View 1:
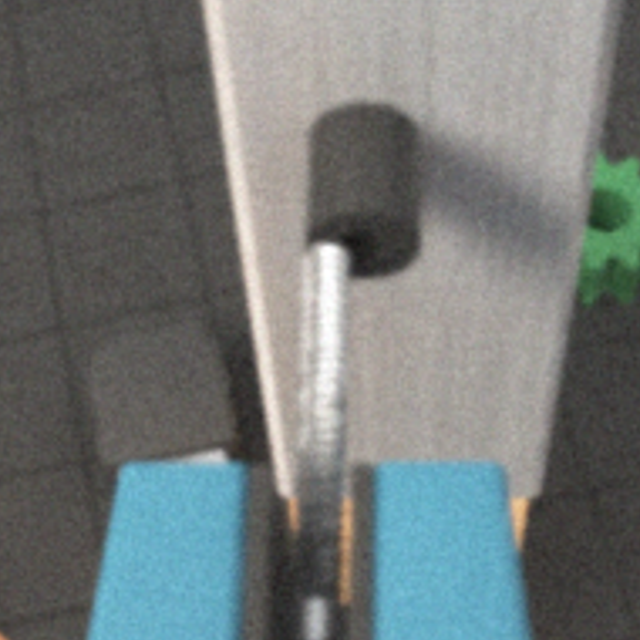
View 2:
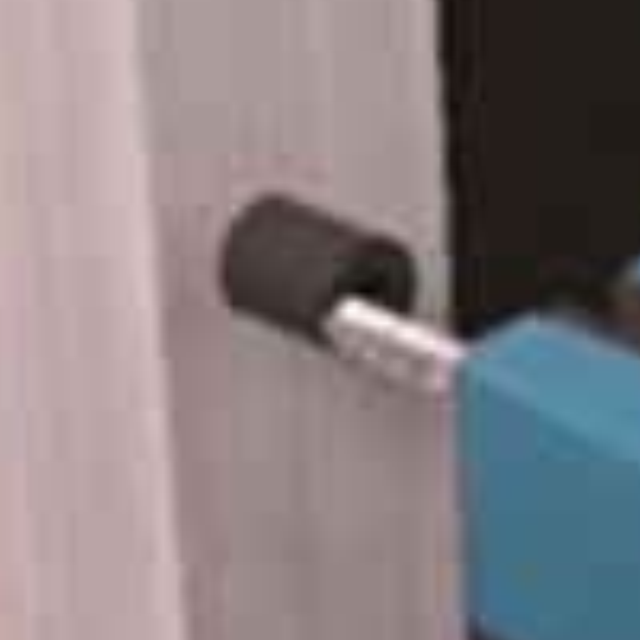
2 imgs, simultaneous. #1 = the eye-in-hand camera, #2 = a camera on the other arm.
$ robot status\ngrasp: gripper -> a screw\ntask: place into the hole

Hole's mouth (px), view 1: (362, 247)
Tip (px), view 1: (326, 255)
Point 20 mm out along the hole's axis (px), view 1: (358, 533)
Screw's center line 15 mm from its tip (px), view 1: (320, 463)
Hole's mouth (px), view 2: (371, 298)
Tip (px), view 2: (345, 324)
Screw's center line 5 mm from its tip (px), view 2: (407, 349)
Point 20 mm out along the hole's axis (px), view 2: (627, 402)
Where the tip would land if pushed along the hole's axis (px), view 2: (343, 323)
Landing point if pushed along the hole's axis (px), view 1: (326, 253)

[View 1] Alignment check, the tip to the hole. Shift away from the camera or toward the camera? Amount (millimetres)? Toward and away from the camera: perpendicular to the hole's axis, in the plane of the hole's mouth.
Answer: 0.8 mm toward

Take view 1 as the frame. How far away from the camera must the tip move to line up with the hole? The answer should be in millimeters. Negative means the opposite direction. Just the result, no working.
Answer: -0.8

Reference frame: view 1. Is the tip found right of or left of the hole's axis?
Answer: Left

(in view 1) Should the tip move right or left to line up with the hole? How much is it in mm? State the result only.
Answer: 2.3 mm right
